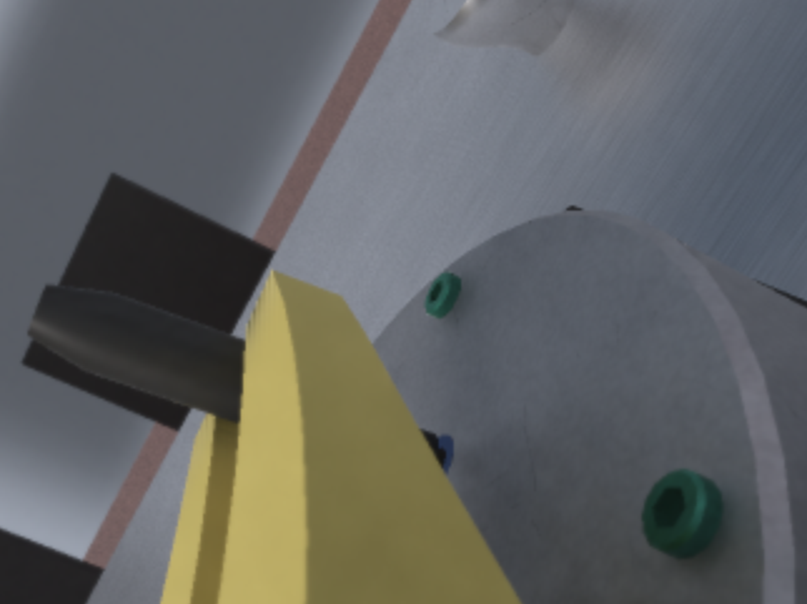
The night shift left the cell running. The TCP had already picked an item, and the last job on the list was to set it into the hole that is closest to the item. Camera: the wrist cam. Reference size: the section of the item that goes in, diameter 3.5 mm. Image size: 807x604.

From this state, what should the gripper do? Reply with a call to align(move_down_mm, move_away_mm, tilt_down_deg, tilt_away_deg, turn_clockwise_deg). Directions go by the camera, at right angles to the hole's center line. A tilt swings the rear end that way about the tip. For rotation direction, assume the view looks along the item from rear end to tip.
align(1.5, 3.5, -5, -3, 0)
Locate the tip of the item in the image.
[433, 449]
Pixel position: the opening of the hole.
[436, 464]
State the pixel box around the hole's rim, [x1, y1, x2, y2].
[426, 447, 446, 481]
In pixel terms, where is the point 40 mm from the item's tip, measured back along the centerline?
[99, 331]
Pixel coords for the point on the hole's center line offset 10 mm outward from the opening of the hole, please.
[362, 431]
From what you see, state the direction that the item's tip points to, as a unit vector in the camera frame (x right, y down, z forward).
[0.92, 0.34, 0.17]
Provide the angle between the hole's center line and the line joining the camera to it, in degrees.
65°
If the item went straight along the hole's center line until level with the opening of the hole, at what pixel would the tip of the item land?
[452, 457]
